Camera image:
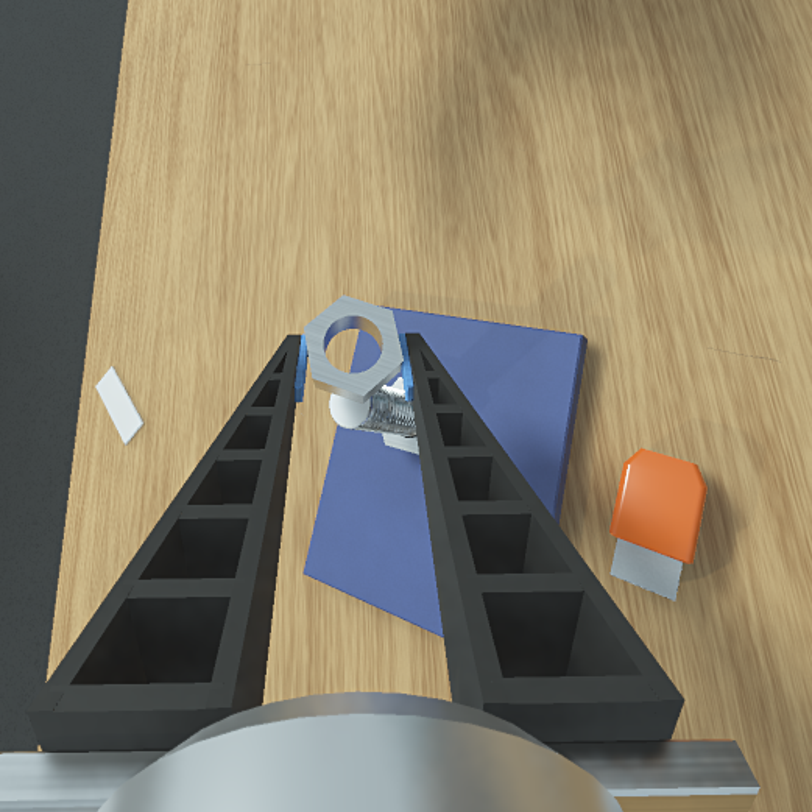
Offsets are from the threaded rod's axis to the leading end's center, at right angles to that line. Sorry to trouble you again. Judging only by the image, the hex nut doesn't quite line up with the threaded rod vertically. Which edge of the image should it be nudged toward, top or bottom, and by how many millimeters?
Bottom, 14.0 mm
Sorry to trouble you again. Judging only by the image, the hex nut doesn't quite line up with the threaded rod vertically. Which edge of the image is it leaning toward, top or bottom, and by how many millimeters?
Top, 14.0 mm
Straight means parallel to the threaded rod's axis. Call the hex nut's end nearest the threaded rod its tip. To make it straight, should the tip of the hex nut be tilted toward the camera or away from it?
The tip should be tilted 28° toward the camera.
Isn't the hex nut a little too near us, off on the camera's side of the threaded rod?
Yes
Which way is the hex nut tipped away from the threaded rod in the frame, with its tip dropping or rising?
dropping
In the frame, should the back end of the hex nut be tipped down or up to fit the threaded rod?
down
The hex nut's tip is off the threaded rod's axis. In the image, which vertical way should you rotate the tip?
Up
